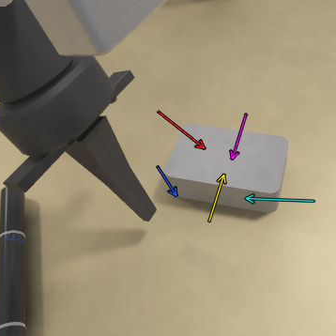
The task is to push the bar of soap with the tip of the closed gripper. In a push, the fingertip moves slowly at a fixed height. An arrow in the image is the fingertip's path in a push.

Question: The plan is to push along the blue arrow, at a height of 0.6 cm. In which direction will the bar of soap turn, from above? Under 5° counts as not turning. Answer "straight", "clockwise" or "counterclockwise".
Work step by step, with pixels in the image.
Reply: The push goes from [157, 166] to [176, 195].
In the image, it goes mostly down.
The center of mass is at [228, 166]. Projected to the push's height, it's at [228, 171].
The push's line passes left of the center of mass.
Pushing down, left of the center of mass, turns it counterclockwise.
Answer: counterclockwise
